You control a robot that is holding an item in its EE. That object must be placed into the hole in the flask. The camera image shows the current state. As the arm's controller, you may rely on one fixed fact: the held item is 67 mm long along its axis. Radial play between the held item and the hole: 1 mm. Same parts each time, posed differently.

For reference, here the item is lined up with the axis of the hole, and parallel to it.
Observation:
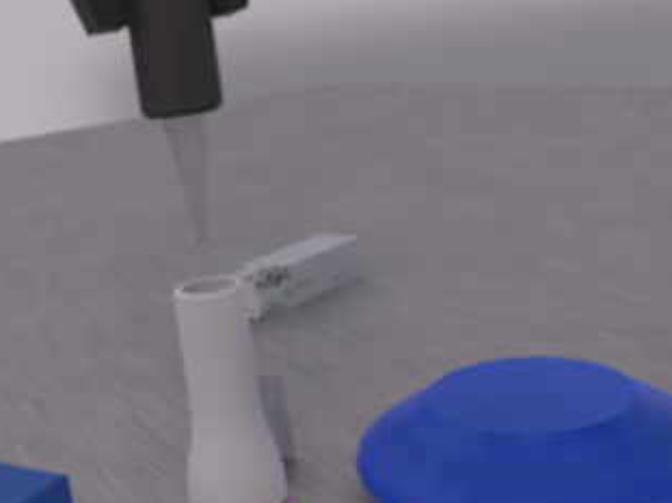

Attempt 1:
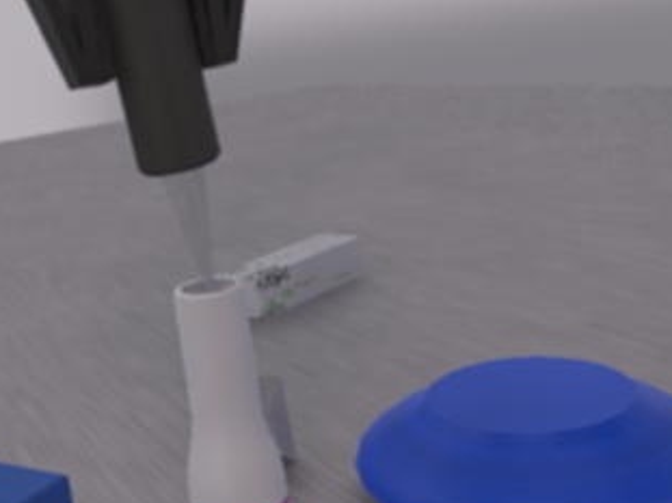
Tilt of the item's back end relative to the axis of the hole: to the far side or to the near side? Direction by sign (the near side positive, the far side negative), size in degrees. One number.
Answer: +1.6
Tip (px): [210, 290]
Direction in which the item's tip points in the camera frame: [0.22, 0.95, 0.21]

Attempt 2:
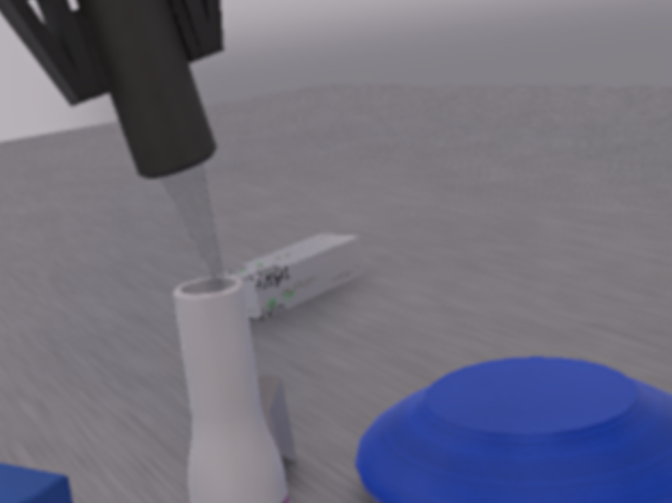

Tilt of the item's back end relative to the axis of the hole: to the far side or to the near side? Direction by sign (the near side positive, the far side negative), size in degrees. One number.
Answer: +2.6
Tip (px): [220, 283]
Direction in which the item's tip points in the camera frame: [0.32, 0.92, 0.22]

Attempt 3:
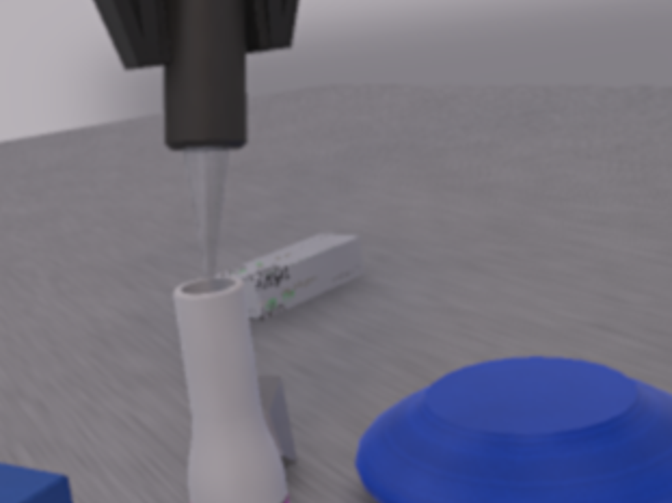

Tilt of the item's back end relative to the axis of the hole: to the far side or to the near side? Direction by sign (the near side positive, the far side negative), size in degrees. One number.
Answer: -11.2
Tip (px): [209, 278]
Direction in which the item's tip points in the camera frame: [0.02, 1.00, -0.02]

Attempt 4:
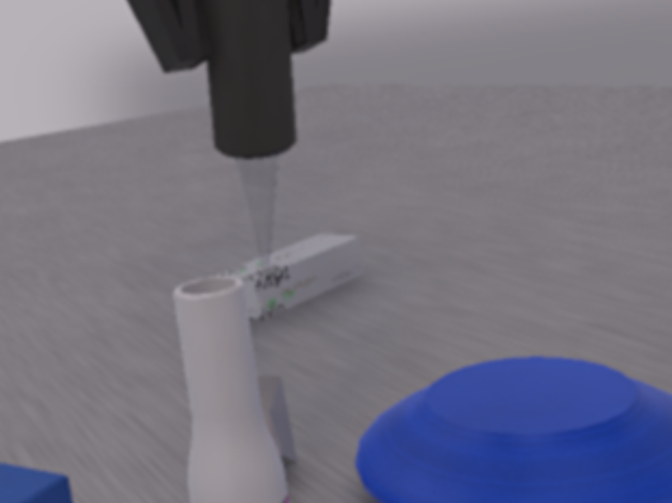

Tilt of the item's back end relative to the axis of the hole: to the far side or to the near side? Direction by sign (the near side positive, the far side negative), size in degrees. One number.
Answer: +10.3
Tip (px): [265, 265]
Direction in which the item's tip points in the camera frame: [0.09, 0.93, 0.35]

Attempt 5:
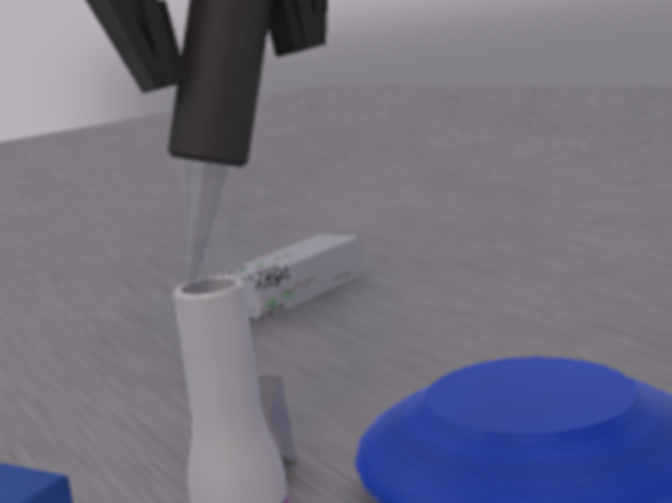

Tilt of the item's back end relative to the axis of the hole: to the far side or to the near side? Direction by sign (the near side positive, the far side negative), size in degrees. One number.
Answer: -6.8
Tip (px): [188, 287]
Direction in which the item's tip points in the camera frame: [-0.14, 0.99, 0.05]

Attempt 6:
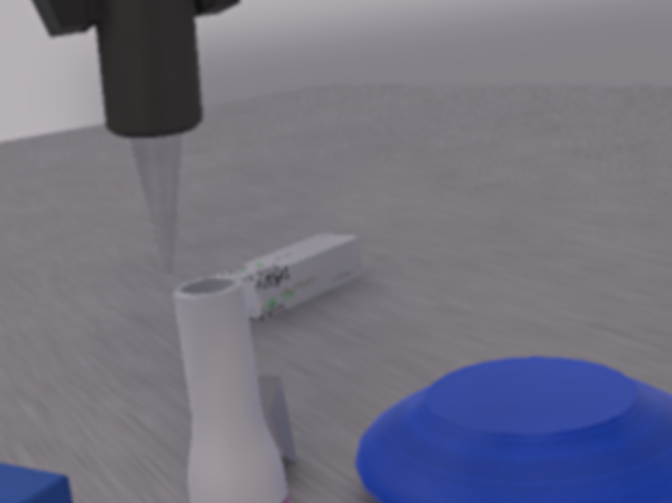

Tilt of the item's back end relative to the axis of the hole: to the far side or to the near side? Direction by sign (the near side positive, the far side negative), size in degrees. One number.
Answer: +5.6
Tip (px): [168, 272]
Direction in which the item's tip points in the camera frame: [0.07, 0.96, 0.28]

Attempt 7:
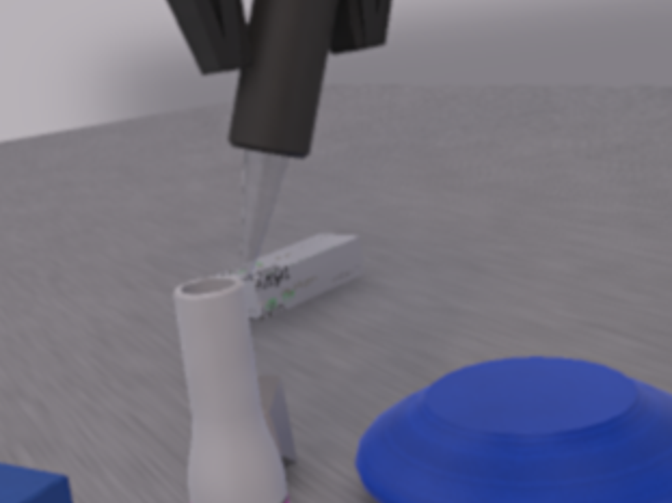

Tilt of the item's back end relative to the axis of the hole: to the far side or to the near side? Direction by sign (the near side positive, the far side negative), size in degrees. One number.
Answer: -5.5
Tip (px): [245, 279]
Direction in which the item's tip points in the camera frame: [-0.17, 0.98, 0.08]
